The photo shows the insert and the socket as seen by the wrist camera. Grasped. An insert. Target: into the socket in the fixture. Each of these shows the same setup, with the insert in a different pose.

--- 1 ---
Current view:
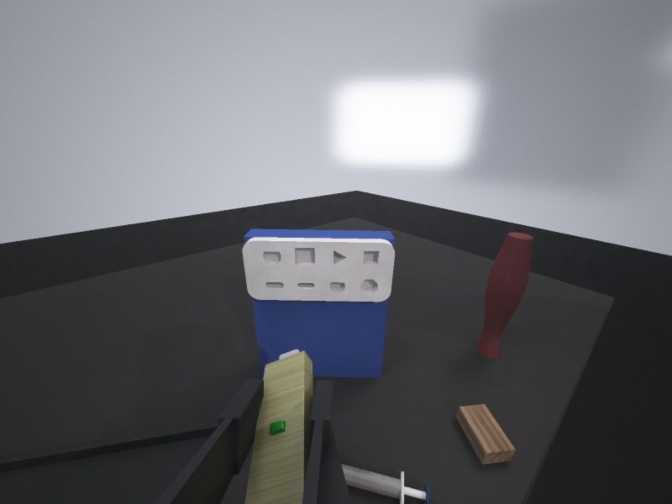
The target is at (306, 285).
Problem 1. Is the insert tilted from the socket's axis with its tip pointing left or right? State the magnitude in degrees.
Left, 8°
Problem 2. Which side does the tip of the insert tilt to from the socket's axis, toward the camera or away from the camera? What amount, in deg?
Toward, 5°
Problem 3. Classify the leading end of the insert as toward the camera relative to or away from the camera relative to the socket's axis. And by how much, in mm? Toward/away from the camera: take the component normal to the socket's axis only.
Away, 5 mm
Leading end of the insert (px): (289, 354)
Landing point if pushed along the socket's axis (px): (304, 290)
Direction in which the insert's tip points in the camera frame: [-0.10, -0.50, 0.86]

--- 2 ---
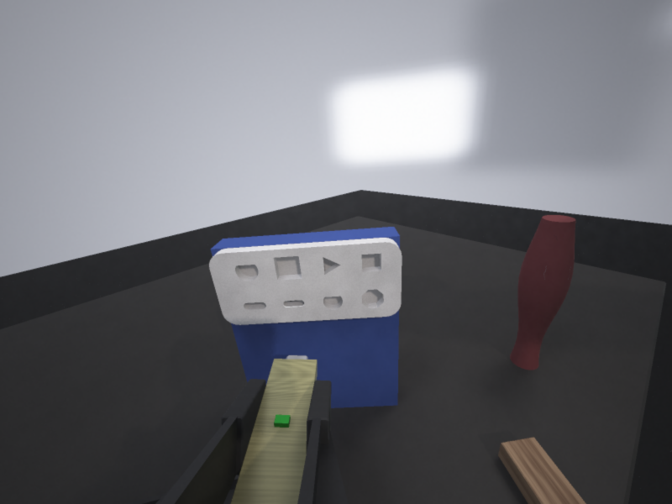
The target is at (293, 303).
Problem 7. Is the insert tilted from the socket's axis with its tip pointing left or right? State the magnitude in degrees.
0°
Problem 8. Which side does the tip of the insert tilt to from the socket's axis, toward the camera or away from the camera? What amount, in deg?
0°
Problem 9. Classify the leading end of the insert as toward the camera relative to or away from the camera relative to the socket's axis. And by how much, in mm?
Away, 18 mm
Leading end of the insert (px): (297, 357)
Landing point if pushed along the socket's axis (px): (303, 328)
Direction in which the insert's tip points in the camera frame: [0.01, -0.38, 0.92]

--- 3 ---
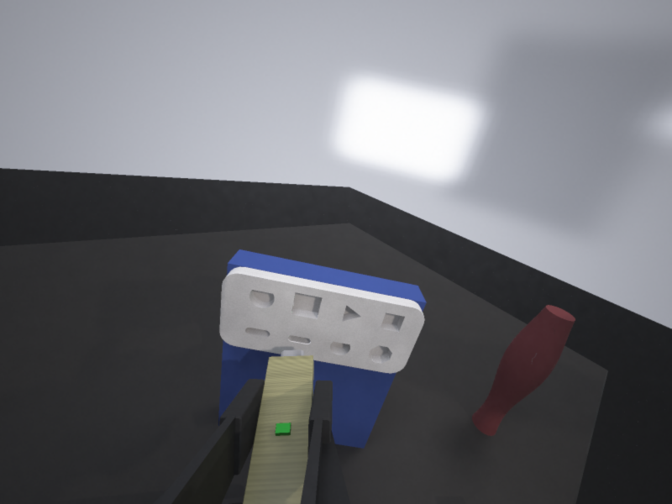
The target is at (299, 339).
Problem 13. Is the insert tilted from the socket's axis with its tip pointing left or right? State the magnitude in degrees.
Left, 6°
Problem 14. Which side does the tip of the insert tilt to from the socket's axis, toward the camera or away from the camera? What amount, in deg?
Toward, 9°
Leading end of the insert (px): (292, 352)
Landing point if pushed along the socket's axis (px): (295, 339)
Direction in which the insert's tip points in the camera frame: [-0.05, -0.56, 0.83]

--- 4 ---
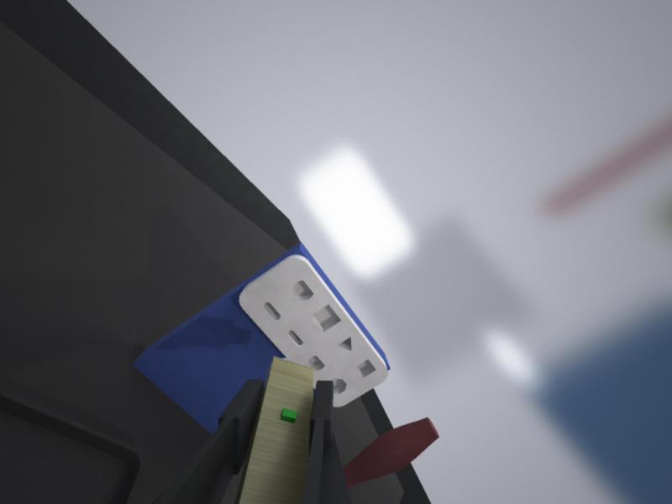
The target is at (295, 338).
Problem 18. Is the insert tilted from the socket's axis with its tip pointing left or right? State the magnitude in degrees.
0°
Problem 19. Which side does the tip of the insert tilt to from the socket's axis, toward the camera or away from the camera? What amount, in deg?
Away, 1°
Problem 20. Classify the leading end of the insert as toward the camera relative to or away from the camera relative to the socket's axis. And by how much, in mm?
Toward, 2 mm
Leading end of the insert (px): (291, 362)
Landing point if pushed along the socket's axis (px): (295, 336)
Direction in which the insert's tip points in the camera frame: [-0.07, -0.26, 0.96]

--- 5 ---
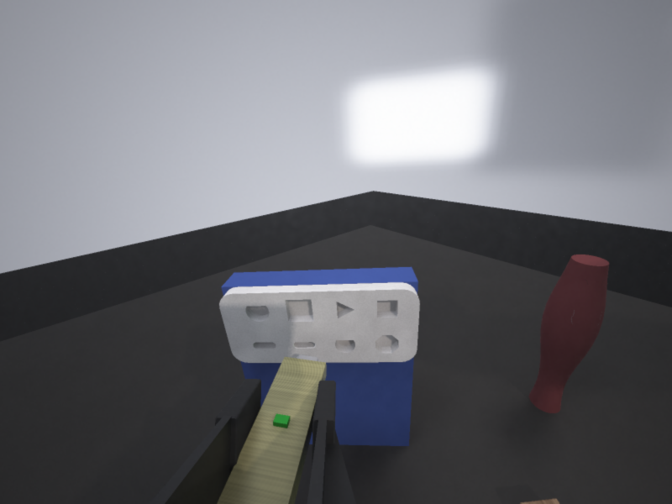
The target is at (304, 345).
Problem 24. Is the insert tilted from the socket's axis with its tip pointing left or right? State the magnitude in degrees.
Right, 6°
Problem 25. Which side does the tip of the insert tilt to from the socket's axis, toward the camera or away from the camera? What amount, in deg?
Toward, 2°
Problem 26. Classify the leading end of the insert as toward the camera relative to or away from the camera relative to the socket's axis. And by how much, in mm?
Toward, 2 mm
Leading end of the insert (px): (308, 358)
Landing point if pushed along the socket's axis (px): (311, 344)
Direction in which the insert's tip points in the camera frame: [0.17, -0.38, 0.91]

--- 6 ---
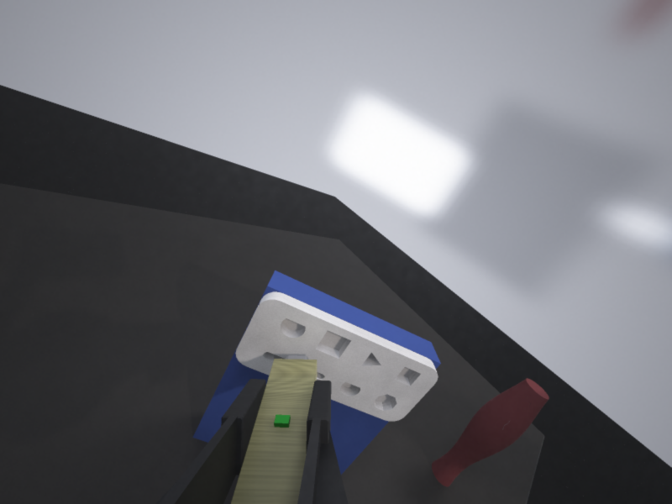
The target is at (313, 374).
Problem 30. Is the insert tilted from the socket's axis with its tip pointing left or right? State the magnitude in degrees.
0°
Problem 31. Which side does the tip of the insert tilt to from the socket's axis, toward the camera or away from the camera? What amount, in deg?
0°
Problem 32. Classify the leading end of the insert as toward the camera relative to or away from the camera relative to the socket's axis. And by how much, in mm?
Toward, 12 mm
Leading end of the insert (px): (297, 357)
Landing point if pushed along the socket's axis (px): (297, 356)
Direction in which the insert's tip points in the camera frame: [0.01, -0.38, 0.92]

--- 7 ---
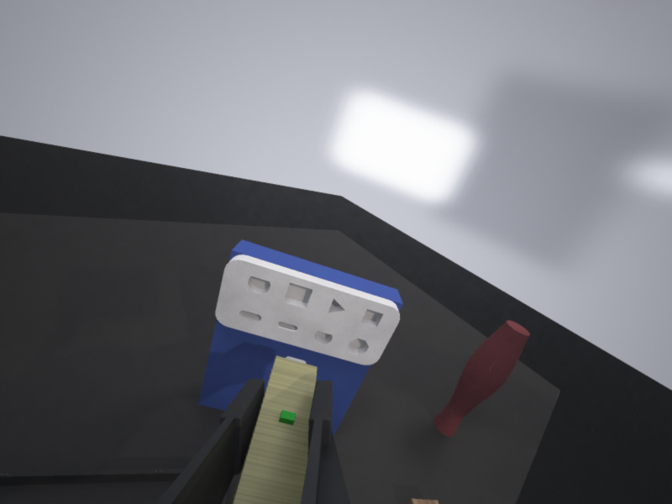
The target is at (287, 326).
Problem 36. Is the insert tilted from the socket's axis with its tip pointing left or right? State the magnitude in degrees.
0°
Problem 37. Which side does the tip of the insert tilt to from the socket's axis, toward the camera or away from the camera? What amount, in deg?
Away, 5°
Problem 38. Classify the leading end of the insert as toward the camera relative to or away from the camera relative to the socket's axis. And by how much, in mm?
Away, 1 mm
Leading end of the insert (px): (295, 361)
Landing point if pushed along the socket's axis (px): (301, 331)
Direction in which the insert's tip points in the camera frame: [-0.01, -0.30, 0.95]
